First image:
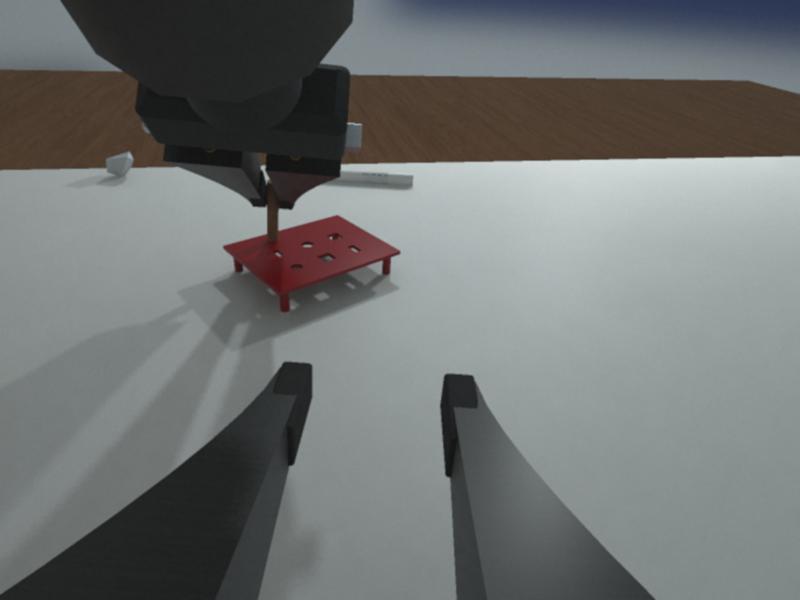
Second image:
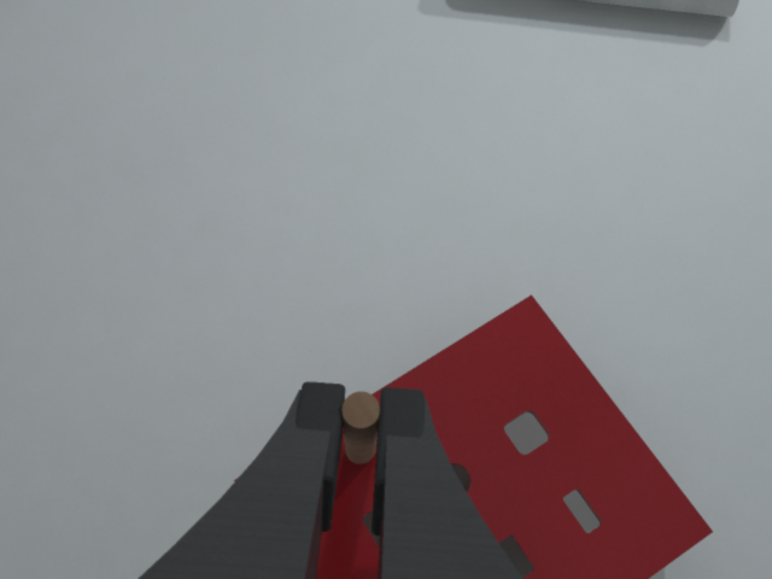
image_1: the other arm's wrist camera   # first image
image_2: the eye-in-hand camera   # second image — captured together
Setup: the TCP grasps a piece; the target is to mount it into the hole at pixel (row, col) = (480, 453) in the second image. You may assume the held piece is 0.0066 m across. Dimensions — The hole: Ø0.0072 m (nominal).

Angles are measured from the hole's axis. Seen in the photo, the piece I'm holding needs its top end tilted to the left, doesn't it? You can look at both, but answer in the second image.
Yes
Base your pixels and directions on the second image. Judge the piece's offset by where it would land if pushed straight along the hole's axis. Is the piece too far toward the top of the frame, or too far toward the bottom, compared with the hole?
Too far toward the top
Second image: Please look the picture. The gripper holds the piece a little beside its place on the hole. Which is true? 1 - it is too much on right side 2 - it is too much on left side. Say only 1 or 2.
2
